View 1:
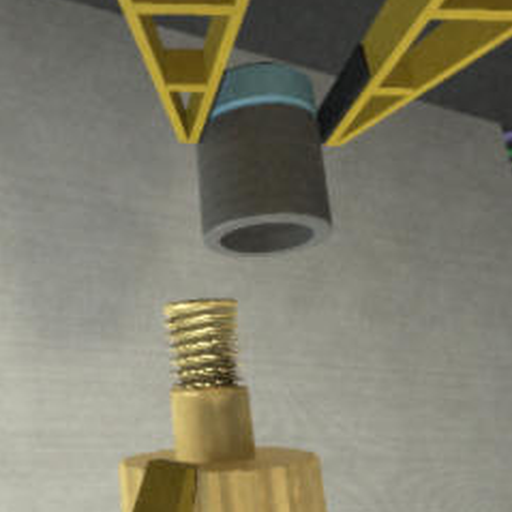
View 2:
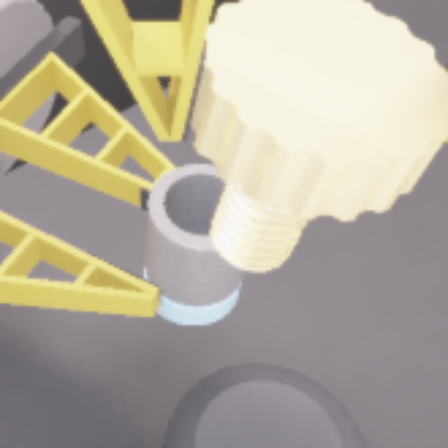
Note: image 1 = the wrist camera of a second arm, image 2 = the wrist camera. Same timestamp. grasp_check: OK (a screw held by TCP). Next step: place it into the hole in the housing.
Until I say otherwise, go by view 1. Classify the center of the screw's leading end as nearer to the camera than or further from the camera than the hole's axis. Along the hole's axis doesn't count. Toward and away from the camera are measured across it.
further
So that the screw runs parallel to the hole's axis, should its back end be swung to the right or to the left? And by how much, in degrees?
2° left
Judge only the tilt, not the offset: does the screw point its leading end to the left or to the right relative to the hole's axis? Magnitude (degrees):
2° left
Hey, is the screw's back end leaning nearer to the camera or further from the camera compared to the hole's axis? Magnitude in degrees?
7° further
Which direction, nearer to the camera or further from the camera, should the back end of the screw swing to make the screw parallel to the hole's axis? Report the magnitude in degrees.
7° nearer
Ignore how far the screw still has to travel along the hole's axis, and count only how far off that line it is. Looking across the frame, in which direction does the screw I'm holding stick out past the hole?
To the left.
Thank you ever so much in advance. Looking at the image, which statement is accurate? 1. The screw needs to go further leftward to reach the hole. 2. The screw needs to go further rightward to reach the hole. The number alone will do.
2
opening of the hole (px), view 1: (266, 238)
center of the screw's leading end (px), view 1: (200, 303)
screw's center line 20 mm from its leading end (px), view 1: (210, 402)
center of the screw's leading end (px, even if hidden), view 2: (250, 239)
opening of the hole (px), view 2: (203, 204)
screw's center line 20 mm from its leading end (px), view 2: (282, 169)
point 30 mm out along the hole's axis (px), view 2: (221, 98)
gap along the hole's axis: 9 mm
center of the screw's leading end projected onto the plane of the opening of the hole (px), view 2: (242, 267)
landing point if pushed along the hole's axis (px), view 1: (197, 261)
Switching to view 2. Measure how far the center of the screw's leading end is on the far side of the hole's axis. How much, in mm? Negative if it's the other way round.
-14
